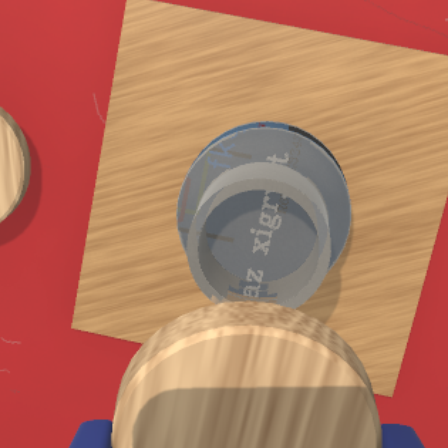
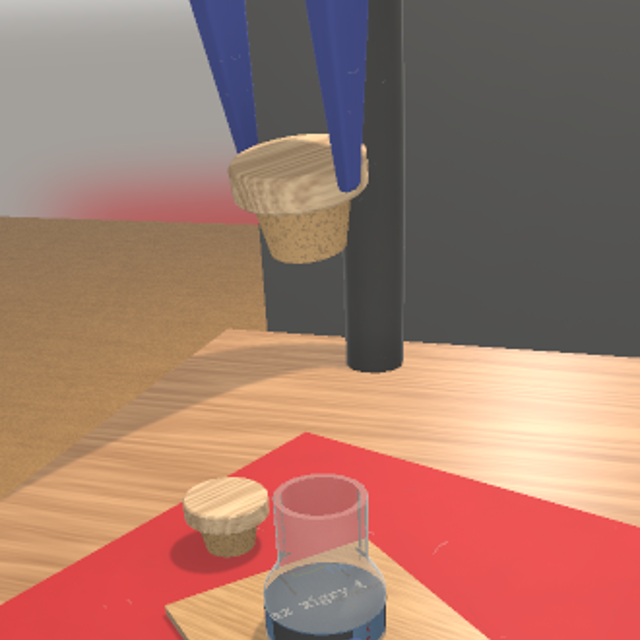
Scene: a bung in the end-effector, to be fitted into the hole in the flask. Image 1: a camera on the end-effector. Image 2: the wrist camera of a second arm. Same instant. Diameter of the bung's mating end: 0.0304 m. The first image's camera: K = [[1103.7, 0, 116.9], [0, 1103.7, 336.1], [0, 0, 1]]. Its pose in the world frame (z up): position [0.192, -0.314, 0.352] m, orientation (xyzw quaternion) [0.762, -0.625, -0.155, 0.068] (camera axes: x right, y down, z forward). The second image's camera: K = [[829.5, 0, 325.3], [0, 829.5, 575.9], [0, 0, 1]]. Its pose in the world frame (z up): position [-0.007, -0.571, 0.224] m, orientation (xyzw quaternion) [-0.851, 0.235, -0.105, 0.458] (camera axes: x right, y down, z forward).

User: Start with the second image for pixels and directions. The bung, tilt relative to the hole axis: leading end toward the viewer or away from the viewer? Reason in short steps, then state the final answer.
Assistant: If it were straight, the bung would be seen about 78° from end-on
It's seen about 69° from end-on
Its tail end leans 78 - 69 = 9° toward the viewer, so its leading end points away from the viewer
Answer: away
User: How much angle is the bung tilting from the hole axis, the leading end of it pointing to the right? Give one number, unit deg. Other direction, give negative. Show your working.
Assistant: Leading end at (308, 247)
20 mm back along its center line: (299, 183)
If it were straight, that would be at (305, 180)
The difference has a component of 5.7 px to the left
At about 3.2 px/mm, that's 5.7 / 3.2 = 1.8 mm
Its tail end leans asin(1.8 / 20) = 5° that way, so its leading end points to the right
Answer: 5
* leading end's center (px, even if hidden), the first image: (242, 363)
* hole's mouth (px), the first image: (258, 249)
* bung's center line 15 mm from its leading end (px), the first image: (243, 406)
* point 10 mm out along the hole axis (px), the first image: (256, 258)
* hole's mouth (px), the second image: (320, 495)
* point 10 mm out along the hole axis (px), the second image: (319, 472)
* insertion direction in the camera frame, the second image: [0.04, 0.83, 0.56]
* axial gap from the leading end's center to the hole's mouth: 92.0 mm
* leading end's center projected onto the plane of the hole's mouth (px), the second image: (320, 495)
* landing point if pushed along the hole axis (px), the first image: (257, 250)
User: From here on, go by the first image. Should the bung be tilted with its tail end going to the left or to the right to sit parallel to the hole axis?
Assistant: left
